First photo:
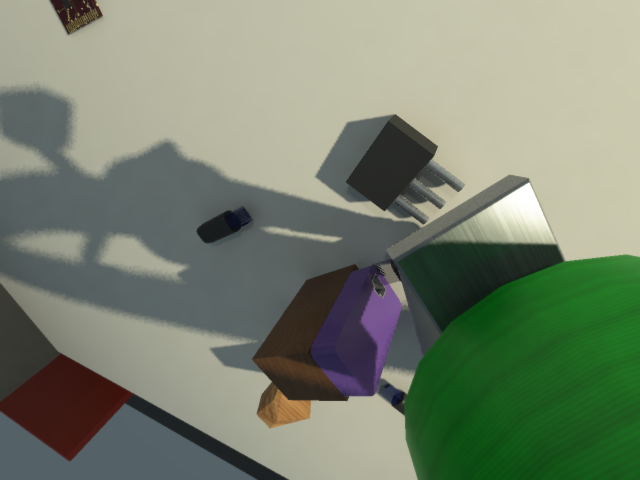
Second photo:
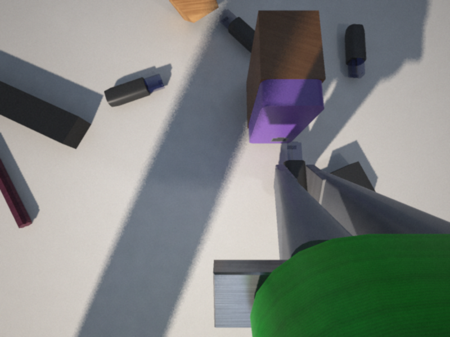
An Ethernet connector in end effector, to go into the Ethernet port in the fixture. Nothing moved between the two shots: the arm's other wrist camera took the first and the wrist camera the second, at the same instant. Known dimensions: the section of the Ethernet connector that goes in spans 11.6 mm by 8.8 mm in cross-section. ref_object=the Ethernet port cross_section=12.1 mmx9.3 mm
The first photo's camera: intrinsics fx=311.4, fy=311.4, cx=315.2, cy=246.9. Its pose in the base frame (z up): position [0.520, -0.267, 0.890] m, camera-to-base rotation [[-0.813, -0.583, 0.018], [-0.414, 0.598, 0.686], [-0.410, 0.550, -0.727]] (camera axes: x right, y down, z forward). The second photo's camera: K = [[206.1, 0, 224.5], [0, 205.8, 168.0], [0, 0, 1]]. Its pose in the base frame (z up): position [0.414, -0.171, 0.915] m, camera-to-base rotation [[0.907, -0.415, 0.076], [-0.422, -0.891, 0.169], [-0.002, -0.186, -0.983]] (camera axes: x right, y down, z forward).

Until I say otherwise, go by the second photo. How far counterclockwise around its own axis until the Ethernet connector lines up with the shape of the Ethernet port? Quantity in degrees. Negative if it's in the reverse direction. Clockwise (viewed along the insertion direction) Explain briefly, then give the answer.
Across its tip, its midline runs from (285, 143) to (299, 143)
Matched to the Ethernet port, that would run from (285, 143) to (299, 143)
So it's rolled about 0°
=> 0
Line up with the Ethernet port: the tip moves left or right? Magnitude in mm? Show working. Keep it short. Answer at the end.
Tip at (292, 143), Ethernet port at (279, 139)
Gap along the axis ≈ 4.4 mm
Pushed straight in, it lands at (292, 138)
Its miss has a component of 12.9 px right
Scale that way ≈ 1.26 px/mm
Offset = 12.9 / 1.26 = 10.2 mm
=> left, 10.2 mm
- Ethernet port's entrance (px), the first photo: (379, 285)
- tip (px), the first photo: (375, 275)
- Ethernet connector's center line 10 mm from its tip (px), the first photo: (390, 271)
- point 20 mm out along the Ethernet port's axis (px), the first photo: (409, 278)
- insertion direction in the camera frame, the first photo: [-0.72, 0.30, 0.63]
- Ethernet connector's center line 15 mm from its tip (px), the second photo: (293, 161)
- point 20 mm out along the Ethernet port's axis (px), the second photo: (280, 163)
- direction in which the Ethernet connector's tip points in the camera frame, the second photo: [0.00, -0.98, 0.19]
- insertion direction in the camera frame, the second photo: [0.00, -0.98, 0.19]
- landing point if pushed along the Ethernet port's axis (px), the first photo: (369, 277)
